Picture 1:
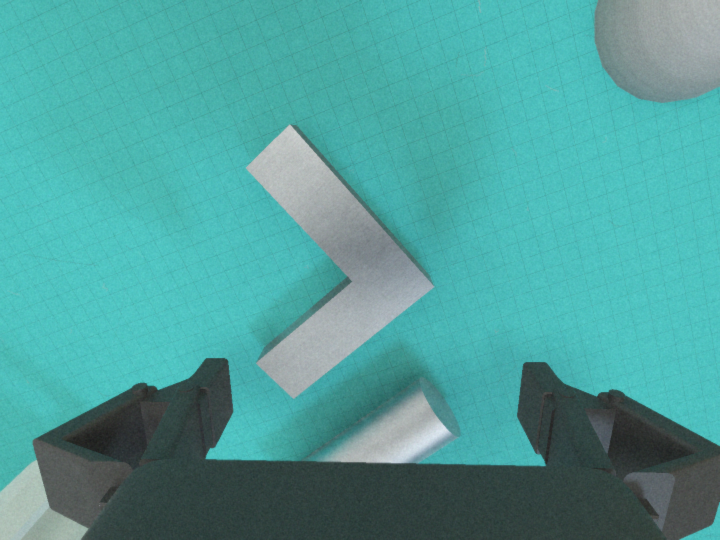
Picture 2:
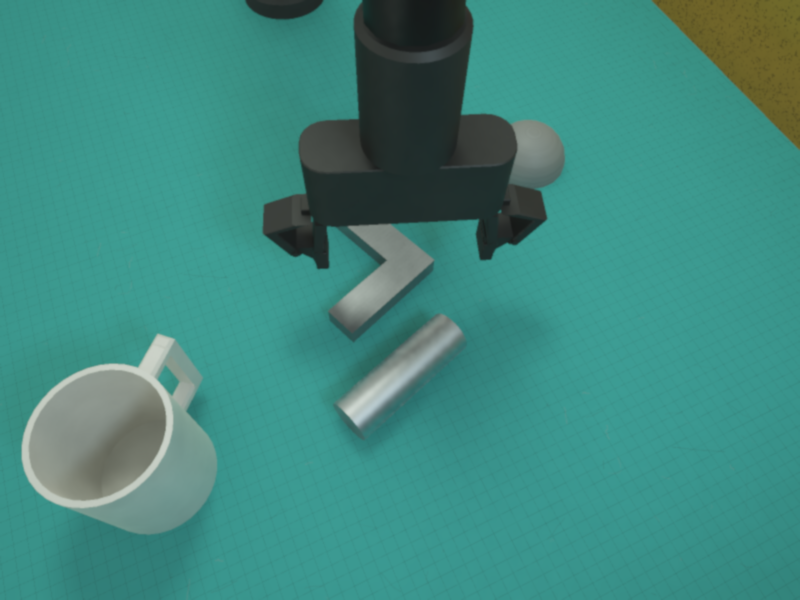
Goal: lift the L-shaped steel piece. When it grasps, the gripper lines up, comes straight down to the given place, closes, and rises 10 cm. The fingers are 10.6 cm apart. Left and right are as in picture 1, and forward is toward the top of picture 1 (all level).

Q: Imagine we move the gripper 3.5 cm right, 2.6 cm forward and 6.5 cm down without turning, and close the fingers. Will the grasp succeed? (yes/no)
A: no

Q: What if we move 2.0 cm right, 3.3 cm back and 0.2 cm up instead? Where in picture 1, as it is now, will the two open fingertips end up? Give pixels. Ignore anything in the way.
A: [288, 464] and [565, 469]

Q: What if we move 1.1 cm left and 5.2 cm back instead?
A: [214, 498] and [476, 504]

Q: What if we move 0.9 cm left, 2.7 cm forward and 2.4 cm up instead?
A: [169, 351] and [525, 356]

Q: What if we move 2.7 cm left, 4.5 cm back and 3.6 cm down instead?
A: [208, 426] and [428, 430]

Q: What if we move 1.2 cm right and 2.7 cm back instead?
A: [266, 447] and [542, 452]

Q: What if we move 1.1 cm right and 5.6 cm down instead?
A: [289, 324] and [506, 326]

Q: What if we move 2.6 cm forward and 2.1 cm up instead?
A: [203, 348] and [550, 352]
